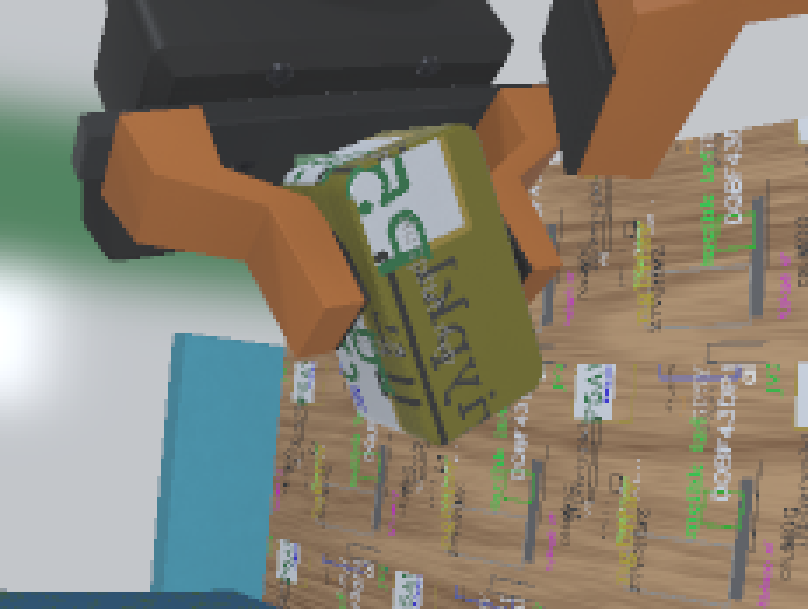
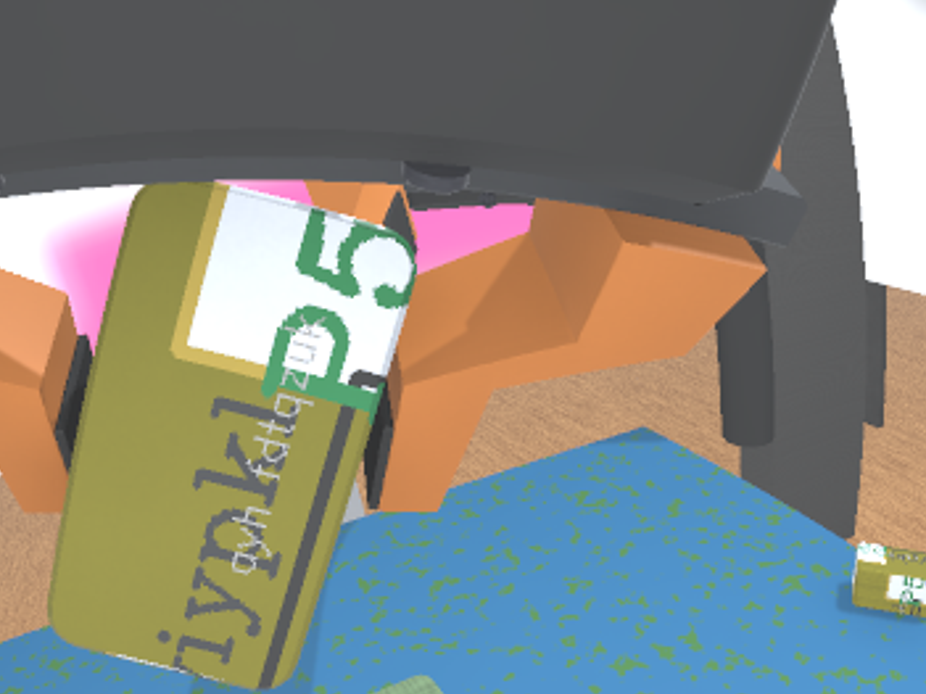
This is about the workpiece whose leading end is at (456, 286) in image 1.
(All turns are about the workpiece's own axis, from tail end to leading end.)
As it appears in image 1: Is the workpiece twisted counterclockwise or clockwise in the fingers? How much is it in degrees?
Counterclockwise, 15°
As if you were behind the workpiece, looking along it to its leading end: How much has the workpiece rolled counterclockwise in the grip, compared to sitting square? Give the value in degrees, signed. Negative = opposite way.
-15
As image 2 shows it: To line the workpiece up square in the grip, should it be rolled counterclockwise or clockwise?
Counterclockwise
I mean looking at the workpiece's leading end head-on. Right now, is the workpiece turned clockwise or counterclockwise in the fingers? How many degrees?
Counterclockwise, 15°
